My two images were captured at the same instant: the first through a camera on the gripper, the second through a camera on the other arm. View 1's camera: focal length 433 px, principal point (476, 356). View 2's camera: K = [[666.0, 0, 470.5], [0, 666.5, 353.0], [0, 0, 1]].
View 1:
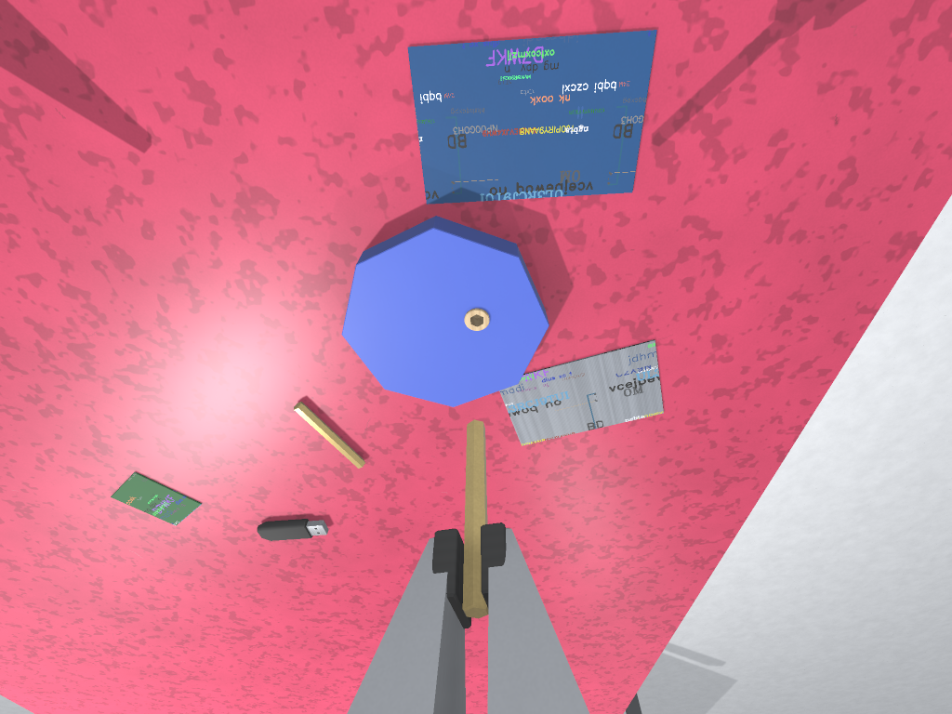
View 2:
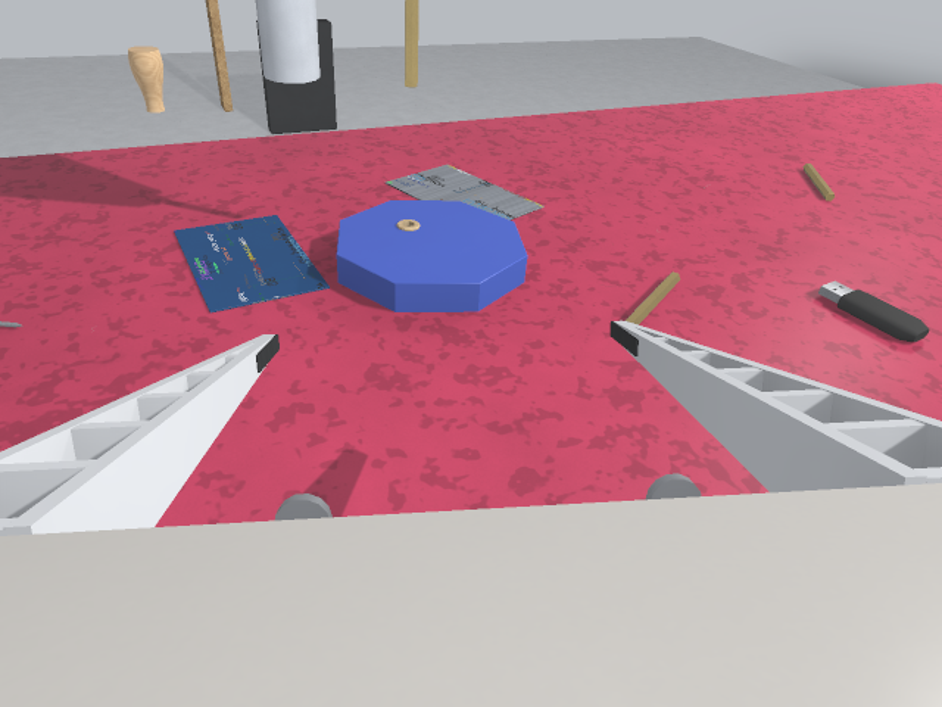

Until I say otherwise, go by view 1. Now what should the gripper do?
Roll the held workpiece 9° clockwise, as seen from its tail end. Then guide it straight in.
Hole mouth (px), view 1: (477, 320)
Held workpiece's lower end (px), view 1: (476, 425)
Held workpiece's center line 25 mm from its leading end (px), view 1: (476, 488)
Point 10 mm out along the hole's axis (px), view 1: (477, 332)
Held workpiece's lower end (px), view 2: (411, 86)
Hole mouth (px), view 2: (408, 223)
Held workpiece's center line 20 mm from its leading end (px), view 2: (411, 37)
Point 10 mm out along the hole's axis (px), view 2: (408, 205)
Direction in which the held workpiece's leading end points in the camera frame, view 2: [-0.06, 0.81, 0.58]
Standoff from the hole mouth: 66.7 mm
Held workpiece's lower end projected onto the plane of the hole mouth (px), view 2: (409, 224)
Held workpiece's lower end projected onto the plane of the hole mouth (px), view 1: (476, 321)
